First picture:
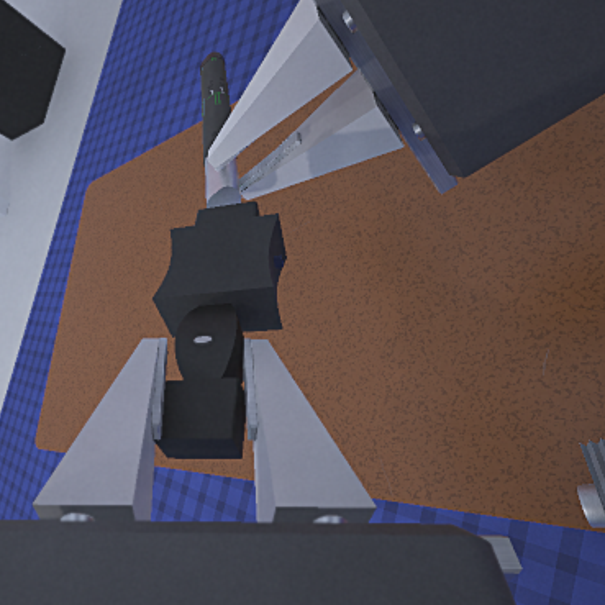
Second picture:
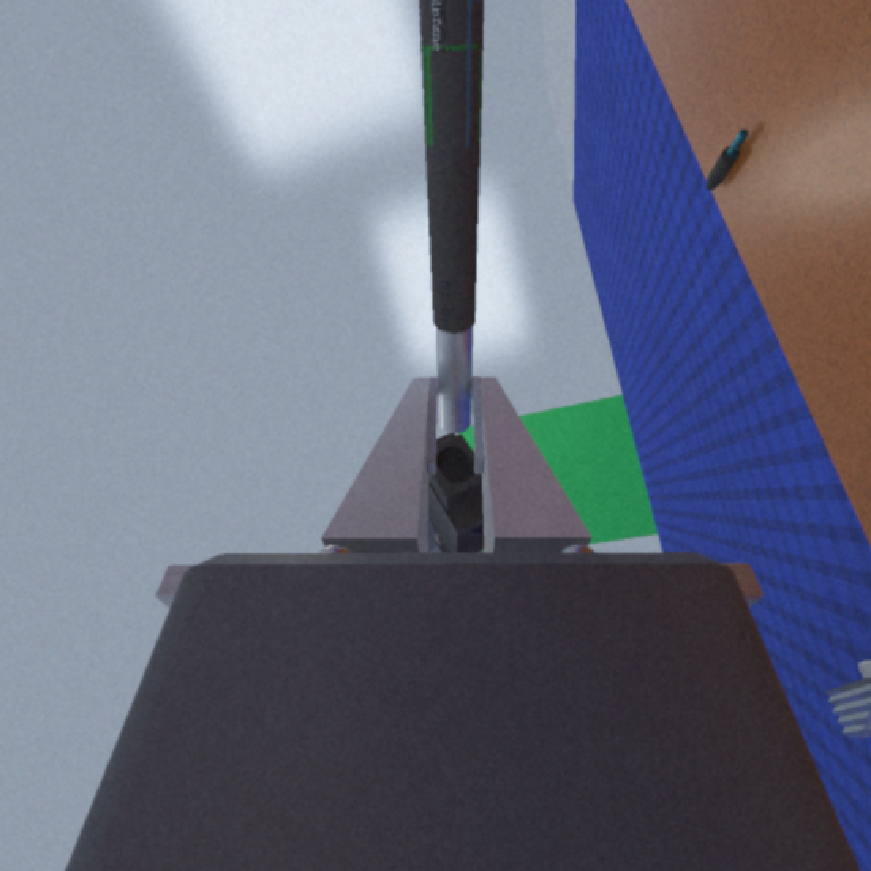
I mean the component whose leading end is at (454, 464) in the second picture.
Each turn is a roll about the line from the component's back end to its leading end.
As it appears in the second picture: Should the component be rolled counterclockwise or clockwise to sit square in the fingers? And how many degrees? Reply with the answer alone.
counterclockwise, 16 degrees
